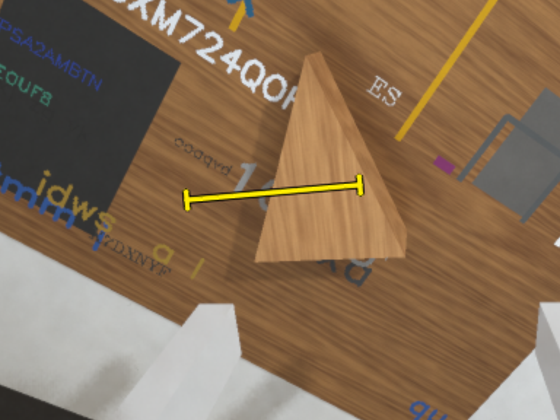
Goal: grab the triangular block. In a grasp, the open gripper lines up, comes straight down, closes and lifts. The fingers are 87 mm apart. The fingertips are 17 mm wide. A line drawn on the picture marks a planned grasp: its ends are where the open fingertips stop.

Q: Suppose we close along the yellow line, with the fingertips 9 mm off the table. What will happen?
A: A finger hits the triangular block on the way in.
